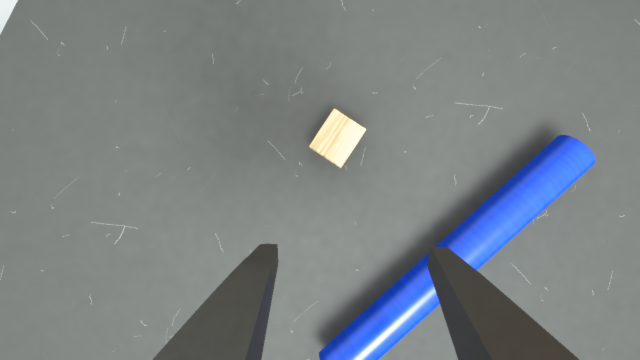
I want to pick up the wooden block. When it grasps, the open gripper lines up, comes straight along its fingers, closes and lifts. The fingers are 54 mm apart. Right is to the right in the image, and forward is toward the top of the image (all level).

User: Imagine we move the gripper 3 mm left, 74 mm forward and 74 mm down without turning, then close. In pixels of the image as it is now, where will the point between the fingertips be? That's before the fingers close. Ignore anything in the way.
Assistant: [337, 97]

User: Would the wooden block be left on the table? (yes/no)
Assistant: yes

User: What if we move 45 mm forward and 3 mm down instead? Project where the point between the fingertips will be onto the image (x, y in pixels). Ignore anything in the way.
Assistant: [352, 130]

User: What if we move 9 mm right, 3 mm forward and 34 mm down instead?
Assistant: [367, 233]
